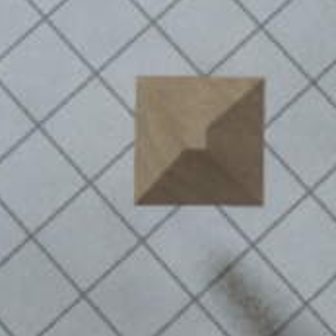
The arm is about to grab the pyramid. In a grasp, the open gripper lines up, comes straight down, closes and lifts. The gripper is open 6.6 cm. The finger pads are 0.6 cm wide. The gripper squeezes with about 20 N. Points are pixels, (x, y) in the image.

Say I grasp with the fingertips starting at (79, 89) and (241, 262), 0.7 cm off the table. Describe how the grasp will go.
It slips out of the fingers as they lift.
